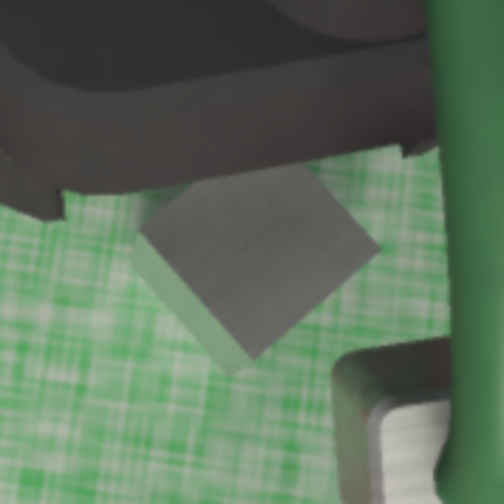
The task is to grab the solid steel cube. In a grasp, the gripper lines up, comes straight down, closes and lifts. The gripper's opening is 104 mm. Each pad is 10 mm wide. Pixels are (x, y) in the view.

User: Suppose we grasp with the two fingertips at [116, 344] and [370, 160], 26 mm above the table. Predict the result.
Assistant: It's held firmly, and lifts cleanly.
